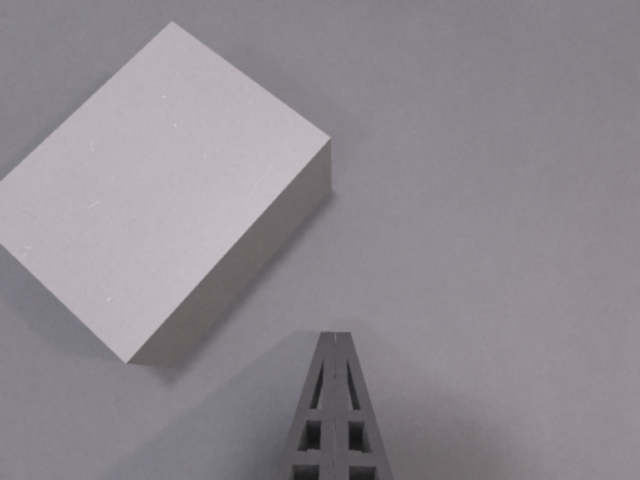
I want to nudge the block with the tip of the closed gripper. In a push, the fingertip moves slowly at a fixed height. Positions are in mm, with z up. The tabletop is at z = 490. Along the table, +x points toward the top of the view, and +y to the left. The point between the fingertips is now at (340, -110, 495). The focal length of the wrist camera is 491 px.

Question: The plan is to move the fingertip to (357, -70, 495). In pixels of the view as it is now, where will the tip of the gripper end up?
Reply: (163, 265)

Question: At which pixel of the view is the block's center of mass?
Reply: (172, 198)

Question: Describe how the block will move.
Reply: It slides, and turns clockwise by about 25° (seen from above).

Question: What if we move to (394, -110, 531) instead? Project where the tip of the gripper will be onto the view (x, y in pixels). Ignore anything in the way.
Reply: (333, 23)
